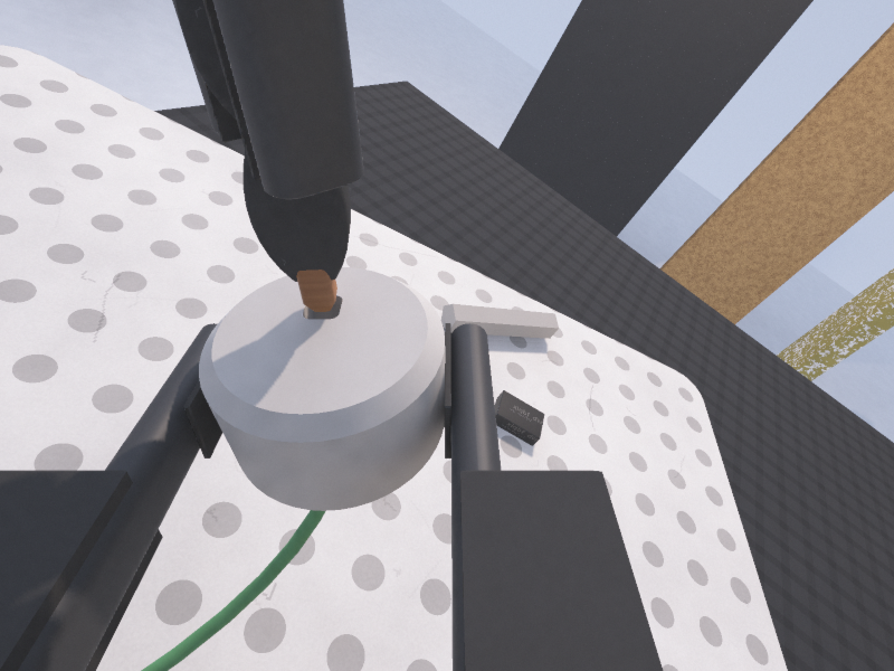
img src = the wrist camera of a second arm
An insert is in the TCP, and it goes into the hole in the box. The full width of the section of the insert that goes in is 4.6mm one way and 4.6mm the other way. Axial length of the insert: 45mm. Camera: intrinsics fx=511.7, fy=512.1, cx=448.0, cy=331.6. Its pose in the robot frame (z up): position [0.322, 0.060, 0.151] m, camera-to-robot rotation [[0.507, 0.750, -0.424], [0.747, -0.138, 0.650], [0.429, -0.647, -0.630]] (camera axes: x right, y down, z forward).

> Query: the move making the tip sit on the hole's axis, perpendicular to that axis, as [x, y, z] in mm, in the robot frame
[-0.1, 0.0, 0.0]

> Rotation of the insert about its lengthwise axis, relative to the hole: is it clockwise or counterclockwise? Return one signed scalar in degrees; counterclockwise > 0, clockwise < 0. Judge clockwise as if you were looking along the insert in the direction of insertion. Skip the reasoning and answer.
+4

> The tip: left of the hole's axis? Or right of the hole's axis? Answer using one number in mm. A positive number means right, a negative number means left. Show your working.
Tip at (322, 306), hole at (322, 306)
Gap along the axis ≈ 0.2 mm
Pushed straight in, it lands at (323, 307)
Its miss has a component of 0.3 px right
Scale that way ≈ 6.94 px/mm
Offset = 0.3 / 6.94 = 0.0 mm
So: 0.0

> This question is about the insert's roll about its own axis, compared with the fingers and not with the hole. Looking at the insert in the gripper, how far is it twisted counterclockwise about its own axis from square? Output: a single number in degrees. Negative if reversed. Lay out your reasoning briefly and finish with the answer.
Across its tip, its midline runs from (314, 306) to (331, 306)
Square in the fingers, that would run from (315, 309) to (330, 303)
So it's rolled about 30° clockwise
So: -30

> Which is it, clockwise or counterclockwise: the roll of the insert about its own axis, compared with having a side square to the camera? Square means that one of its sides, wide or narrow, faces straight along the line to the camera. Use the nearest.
Clockwise

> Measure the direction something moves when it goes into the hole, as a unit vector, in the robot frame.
[0.25, 0.35, -0.90]

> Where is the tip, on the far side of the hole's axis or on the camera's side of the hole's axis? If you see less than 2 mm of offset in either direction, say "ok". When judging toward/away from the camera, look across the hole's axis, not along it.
ok
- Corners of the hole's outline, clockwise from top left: (308, 295), (343, 295), (337, 318), (301, 318)
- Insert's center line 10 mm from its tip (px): (310, 249)
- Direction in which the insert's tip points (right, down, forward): [0.00, 0.73, 0.69]
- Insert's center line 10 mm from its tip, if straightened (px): (310, 249)
